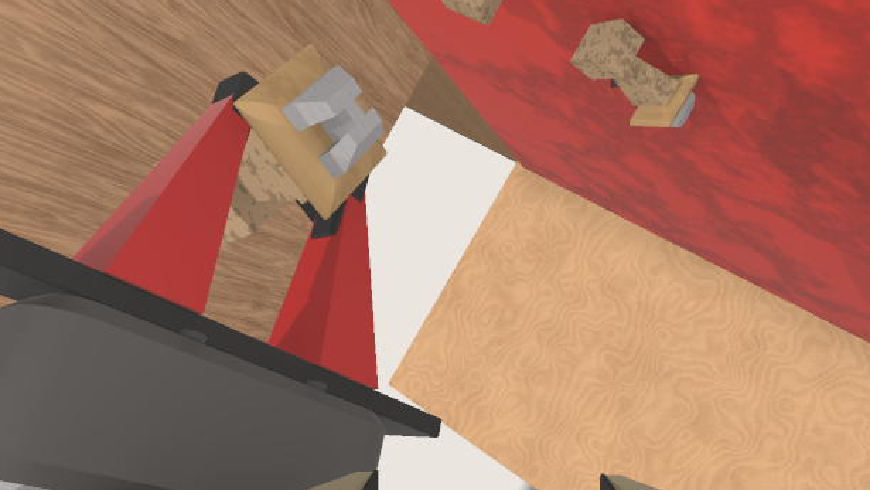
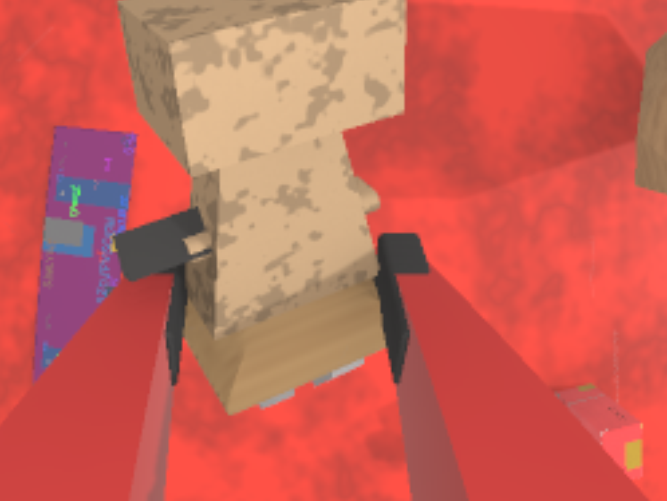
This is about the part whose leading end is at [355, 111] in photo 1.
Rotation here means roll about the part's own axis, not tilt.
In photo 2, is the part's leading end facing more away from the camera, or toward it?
Away
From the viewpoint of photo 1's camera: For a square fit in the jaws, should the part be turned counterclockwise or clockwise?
Counterclockwise
